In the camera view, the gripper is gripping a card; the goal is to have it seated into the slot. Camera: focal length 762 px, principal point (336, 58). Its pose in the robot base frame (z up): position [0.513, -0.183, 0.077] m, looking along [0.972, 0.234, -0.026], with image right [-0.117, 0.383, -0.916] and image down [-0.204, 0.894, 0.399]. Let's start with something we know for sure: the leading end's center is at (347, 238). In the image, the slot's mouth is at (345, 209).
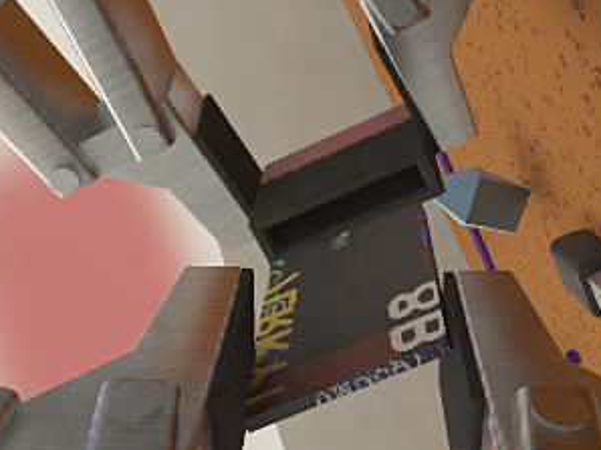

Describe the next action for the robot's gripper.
It's lined up and straight, so slide it straight in.
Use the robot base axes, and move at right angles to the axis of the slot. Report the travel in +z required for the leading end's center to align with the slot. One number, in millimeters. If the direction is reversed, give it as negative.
0.0
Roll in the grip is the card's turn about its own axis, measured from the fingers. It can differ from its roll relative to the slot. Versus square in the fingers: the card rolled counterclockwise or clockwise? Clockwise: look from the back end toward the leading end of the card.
Counterclockwise
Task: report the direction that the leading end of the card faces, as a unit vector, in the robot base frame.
[0.99, 0.00, -0.15]
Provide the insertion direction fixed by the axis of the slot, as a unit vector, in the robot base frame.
[0.99, 0.00, -0.15]
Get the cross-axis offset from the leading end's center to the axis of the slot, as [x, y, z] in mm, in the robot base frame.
[0.0, -0.7, 0.0]
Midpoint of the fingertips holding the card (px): (347, 324)
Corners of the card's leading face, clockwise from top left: (270, 263), (419, 200), (425, 212), (277, 275)
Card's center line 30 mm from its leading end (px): (345, 374)
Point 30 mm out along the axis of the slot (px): (343, 324)
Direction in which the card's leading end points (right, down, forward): [0.02, -0.26, 0.97]
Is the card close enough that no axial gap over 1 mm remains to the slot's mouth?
No
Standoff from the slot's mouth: 8.0 mm
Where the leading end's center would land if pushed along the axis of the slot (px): (347, 213)
